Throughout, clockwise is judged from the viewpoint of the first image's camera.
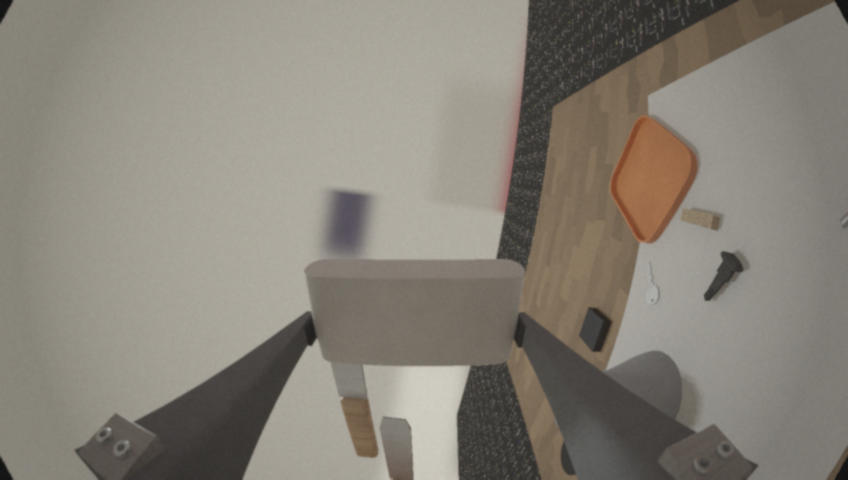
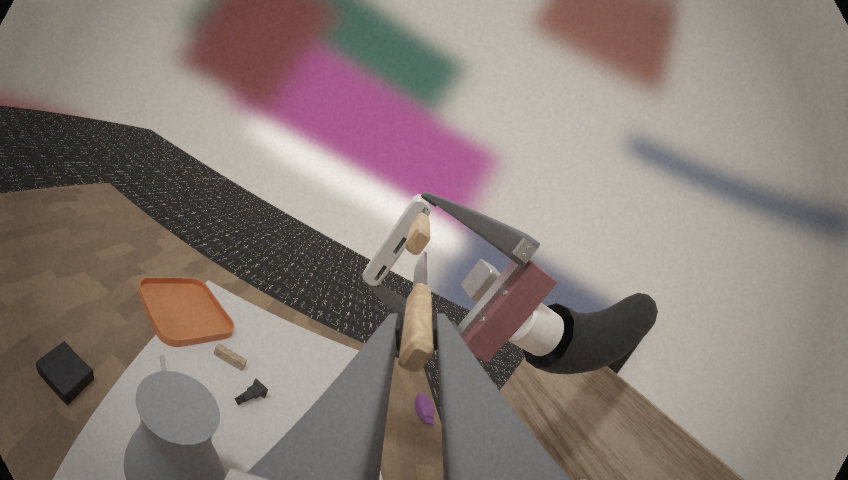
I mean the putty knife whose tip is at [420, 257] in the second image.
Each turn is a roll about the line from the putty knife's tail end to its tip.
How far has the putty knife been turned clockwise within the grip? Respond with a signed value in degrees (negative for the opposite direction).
-30
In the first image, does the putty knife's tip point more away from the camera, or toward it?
Toward
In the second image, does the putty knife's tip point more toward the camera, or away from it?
Away
